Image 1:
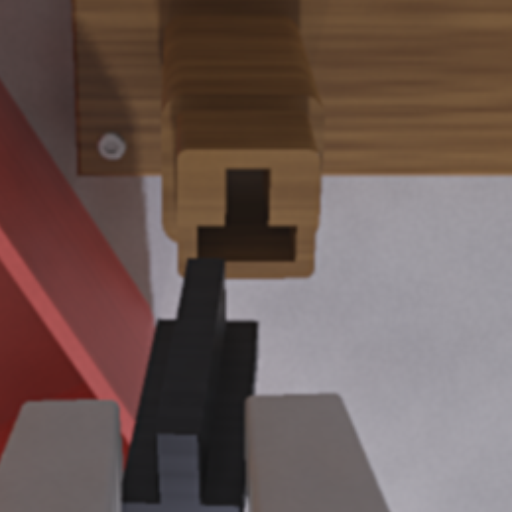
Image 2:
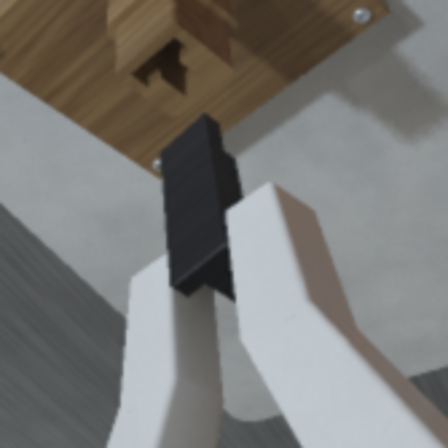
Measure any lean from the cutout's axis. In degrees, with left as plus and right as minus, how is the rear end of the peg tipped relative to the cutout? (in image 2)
-2°
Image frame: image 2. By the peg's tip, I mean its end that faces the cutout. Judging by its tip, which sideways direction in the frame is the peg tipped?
Left
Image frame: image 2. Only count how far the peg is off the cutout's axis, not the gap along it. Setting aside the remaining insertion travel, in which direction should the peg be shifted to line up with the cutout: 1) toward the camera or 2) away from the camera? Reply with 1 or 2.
2
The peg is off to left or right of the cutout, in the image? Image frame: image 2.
Right
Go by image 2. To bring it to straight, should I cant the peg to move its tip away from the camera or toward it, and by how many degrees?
Tip toward the camera, 7°
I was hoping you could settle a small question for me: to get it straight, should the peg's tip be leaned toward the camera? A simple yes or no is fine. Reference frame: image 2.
Yes
